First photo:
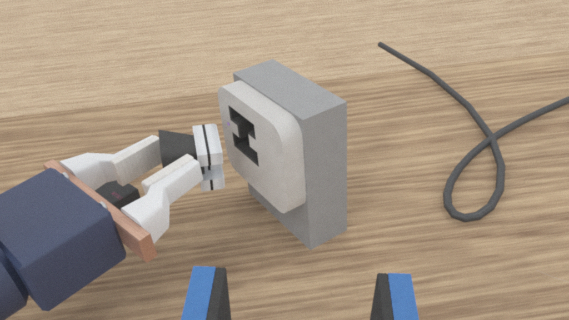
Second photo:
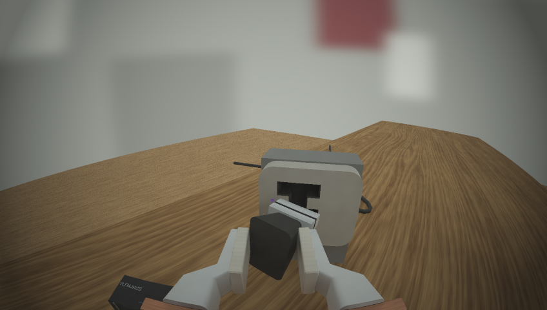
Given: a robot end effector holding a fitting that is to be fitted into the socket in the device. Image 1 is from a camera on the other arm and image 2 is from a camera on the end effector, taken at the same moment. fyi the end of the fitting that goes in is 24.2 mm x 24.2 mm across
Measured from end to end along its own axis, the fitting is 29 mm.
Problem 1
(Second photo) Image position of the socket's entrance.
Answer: (297, 202)

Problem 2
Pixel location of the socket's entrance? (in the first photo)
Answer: (243, 135)

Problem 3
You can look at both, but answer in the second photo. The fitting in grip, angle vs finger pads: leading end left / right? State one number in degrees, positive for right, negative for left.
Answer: +33.2

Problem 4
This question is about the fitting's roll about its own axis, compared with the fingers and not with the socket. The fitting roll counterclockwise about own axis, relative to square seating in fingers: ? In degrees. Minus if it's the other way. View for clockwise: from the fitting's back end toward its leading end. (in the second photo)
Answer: -9.1

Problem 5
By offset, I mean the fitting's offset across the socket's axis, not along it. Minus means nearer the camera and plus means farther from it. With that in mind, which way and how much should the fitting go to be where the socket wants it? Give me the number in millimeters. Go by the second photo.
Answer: -5.1 mm

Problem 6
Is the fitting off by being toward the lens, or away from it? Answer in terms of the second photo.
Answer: Away from the lens, 5.1 mm.

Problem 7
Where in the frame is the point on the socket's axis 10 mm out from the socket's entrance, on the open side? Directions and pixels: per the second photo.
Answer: (295, 210)

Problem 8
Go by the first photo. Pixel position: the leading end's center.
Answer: (220, 155)

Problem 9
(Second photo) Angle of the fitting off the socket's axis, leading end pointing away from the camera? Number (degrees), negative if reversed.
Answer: +1.3

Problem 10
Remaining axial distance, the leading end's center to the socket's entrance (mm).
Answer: 15.3 mm

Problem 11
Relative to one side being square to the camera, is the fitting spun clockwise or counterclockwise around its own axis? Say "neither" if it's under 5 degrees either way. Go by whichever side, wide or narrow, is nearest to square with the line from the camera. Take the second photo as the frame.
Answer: counterclockwise

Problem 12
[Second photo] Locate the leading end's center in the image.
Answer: (296, 223)

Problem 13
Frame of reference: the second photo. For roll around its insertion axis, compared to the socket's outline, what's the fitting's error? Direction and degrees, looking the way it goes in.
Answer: Clockwise 7.1°

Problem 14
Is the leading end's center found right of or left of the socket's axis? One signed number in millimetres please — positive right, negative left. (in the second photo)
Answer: +1.9

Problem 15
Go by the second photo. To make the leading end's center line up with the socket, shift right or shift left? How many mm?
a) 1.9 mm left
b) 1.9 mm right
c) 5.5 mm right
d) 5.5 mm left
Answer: a

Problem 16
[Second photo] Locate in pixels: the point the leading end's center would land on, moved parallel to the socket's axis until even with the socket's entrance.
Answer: (299, 210)

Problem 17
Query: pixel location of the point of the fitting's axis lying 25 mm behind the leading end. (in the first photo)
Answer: (172, 161)

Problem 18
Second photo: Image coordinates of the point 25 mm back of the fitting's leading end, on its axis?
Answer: (271, 246)

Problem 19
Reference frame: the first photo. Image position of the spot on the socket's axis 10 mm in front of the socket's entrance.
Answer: (227, 142)

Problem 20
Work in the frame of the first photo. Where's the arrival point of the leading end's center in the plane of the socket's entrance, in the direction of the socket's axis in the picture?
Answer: (245, 145)

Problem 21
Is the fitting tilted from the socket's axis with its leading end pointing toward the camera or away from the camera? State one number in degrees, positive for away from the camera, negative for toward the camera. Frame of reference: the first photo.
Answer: -15.4

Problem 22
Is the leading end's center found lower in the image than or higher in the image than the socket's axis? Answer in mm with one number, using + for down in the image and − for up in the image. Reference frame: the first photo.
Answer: +5.0
